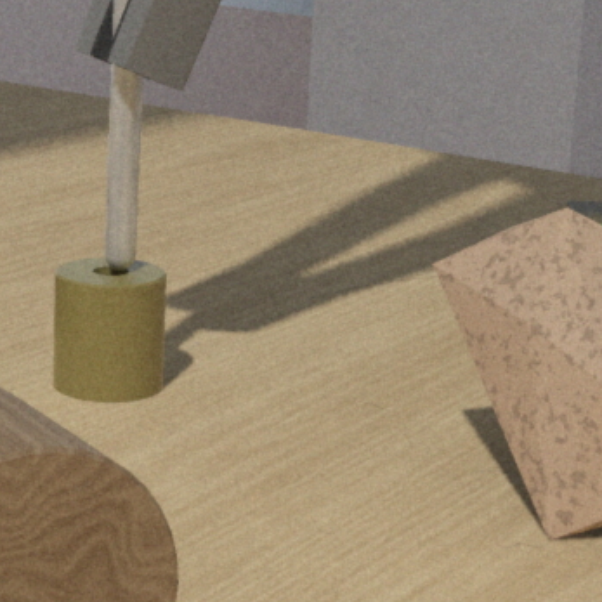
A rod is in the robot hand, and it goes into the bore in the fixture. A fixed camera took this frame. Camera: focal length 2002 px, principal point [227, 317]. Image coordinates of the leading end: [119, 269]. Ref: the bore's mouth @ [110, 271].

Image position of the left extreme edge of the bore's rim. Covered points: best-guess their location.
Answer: [92, 270]
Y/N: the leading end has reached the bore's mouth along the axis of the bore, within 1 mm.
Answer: Yes
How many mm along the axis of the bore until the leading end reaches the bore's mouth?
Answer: 0 mm
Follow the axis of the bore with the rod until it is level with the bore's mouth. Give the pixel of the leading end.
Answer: [119, 270]
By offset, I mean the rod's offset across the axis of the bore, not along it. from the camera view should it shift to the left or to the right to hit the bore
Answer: to the left
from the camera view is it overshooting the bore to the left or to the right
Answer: to the right
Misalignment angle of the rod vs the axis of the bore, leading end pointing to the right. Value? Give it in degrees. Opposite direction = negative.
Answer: -1
